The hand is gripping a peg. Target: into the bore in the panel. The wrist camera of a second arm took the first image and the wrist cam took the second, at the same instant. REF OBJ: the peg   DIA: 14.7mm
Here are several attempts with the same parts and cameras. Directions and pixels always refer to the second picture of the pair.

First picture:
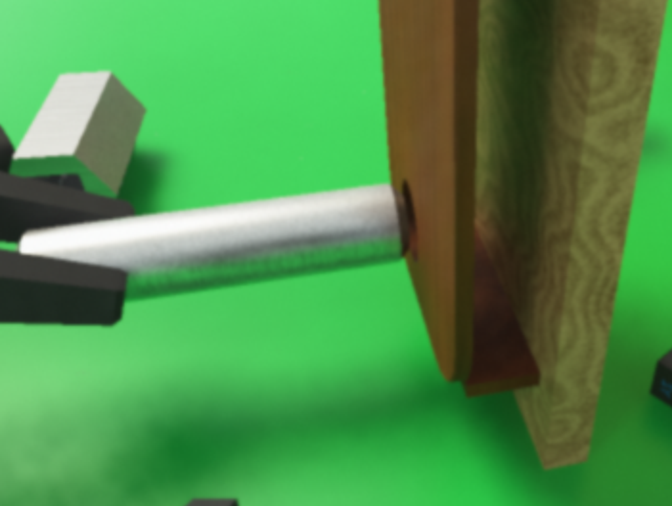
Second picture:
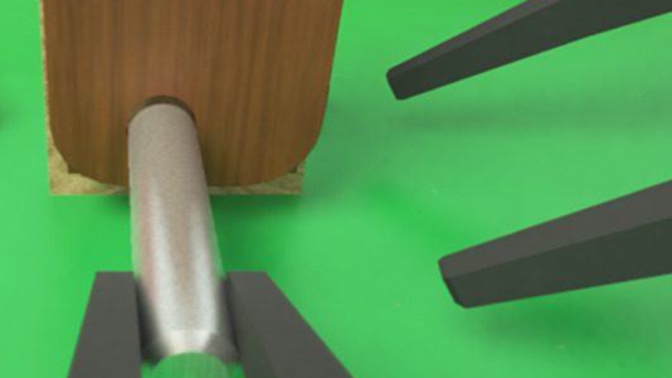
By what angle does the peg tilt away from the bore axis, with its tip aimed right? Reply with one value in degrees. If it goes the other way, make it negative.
0

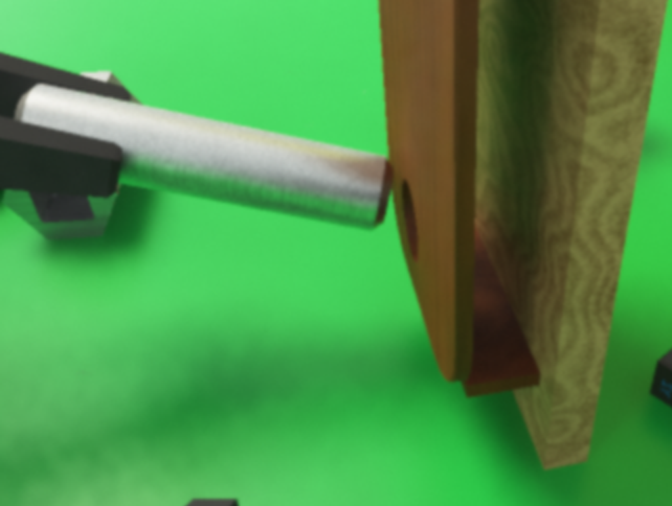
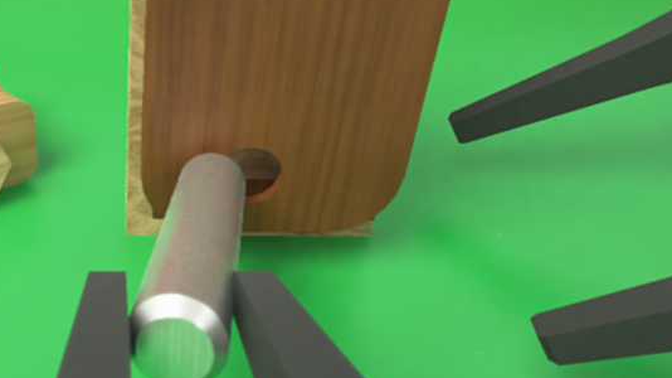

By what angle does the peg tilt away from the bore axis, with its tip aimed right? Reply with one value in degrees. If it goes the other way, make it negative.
8
